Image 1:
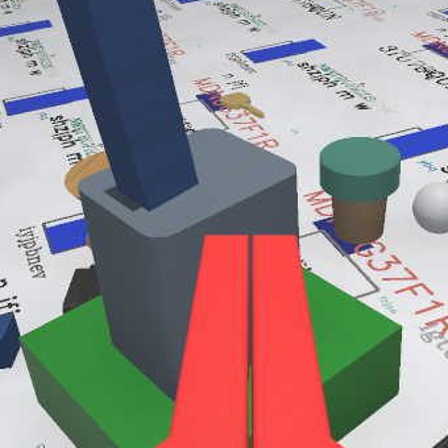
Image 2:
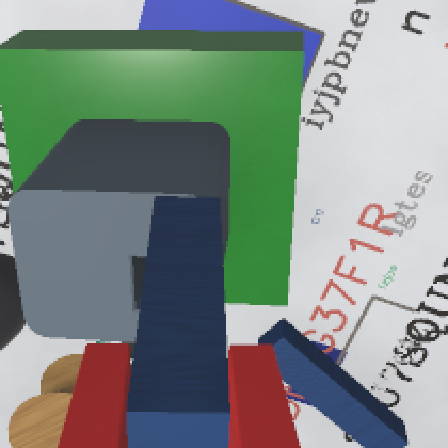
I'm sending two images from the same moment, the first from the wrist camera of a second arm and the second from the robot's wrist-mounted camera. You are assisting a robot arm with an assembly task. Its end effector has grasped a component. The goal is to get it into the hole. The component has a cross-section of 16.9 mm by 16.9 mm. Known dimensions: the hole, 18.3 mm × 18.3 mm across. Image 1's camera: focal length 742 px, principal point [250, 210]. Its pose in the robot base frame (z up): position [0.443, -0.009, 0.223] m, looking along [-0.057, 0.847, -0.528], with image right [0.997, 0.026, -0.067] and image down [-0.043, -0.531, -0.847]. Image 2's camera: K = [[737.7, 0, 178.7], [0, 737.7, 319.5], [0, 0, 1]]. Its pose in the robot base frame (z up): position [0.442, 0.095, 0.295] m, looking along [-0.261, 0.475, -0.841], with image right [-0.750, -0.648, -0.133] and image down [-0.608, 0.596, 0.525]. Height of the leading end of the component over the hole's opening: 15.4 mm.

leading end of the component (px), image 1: [158, 187]
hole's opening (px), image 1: [141, 188]
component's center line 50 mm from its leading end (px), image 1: [110, 18]
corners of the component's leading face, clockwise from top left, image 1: [118, 191], [165, 165], [198, 183], [149, 211]
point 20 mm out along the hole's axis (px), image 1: [132, 133]
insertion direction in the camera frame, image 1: [0.07, 0.85, 0.53]
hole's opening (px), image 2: [163, 285]
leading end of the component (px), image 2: [187, 226]
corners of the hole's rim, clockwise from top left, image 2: [131, 257], [193, 260], [193, 313], [135, 310]
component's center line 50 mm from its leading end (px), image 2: [182, 334]
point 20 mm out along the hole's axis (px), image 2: [152, 320]
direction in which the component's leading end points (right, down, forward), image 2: [0.03, -0.55, 0.83]
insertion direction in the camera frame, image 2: [0.13, -0.53, 0.84]
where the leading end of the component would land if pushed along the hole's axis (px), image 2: [193, 203]
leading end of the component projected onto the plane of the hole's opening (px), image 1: [165, 232]
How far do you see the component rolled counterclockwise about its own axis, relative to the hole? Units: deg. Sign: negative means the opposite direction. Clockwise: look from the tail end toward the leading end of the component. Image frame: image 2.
-1
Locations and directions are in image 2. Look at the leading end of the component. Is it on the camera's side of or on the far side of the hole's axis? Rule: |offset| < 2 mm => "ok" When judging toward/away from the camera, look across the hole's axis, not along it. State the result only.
camera's side
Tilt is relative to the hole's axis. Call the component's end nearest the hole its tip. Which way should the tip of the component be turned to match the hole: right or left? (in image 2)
Right
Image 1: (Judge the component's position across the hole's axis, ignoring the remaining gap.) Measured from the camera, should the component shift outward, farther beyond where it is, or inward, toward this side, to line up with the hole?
Outward
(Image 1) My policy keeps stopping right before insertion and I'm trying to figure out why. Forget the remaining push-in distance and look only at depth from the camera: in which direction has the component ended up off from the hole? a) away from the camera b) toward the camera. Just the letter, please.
b
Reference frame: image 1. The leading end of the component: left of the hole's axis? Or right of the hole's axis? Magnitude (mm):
right, 4.9 mm
